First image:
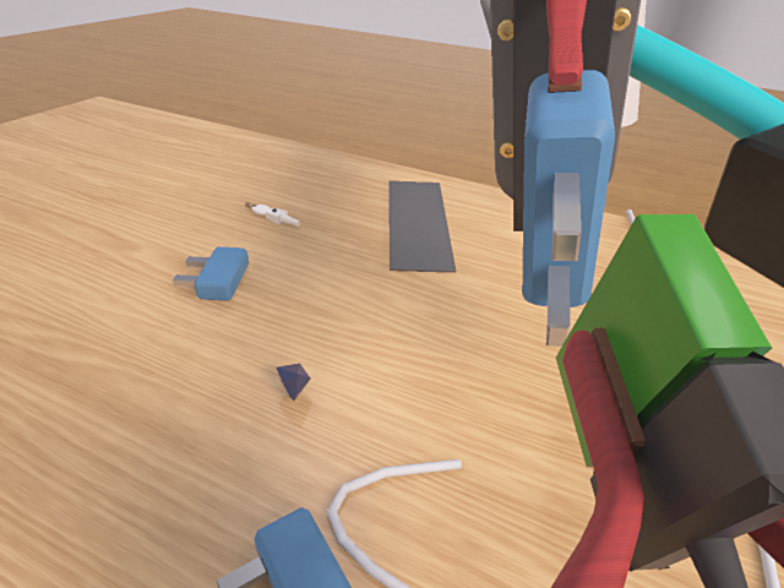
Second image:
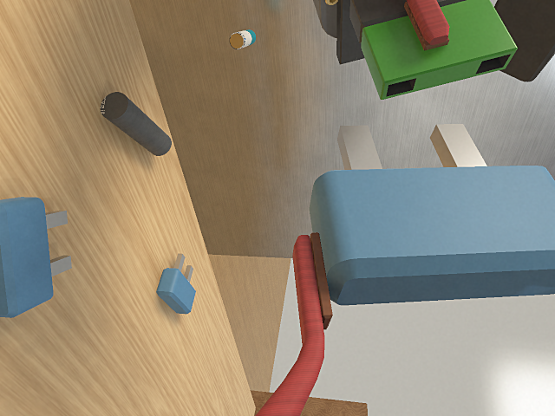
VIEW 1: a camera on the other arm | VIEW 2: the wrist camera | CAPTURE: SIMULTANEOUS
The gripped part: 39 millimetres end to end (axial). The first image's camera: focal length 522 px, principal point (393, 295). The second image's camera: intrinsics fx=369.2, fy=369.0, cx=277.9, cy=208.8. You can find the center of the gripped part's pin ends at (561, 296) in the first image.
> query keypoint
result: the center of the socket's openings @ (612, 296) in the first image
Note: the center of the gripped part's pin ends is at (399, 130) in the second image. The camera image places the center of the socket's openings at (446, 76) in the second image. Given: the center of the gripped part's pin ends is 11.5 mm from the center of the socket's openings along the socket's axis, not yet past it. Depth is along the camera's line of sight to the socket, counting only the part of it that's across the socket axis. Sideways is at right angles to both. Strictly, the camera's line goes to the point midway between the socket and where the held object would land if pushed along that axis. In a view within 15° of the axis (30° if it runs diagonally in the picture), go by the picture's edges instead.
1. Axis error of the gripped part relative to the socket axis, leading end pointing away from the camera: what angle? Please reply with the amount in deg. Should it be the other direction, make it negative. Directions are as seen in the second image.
16
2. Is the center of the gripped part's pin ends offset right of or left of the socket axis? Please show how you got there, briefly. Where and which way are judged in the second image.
Leading end at (399, 130), socket at (446, 76)
Gap along the axis ≈ 11.5 mm
Pushed straight in, it lands at (384, 90)
Its miss has a component of 63.3 px left
Scale that way ≈ 4.63 px/mm
Offset = 63.3 / 4.63 = 13.7 mm
Final answer: Left
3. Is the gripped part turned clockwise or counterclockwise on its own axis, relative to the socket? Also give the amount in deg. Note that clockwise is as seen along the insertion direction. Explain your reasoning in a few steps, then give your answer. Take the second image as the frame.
Across its leading end, its midline runs from (338, 131) to (458, 129)
Matched to the socket, that would run from (337, 141) to (462, 118)
So it's rolled about 13° clockwise
Final answer: 13° clockwise
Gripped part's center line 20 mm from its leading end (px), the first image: (561, 223)
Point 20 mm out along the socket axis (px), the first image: (573, 196)
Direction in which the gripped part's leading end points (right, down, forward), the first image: [-0.21, 0.72, -0.66]
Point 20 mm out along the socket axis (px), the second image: (479, 146)
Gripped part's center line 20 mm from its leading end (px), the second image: (426, 198)
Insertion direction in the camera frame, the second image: [-0.19, -0.91, 0.37]
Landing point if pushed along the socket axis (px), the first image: (579, 354)
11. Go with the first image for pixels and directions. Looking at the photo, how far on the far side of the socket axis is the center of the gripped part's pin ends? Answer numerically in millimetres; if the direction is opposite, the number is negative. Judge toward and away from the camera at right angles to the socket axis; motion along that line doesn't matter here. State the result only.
13.5
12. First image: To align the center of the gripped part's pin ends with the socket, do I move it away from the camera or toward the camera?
Toward
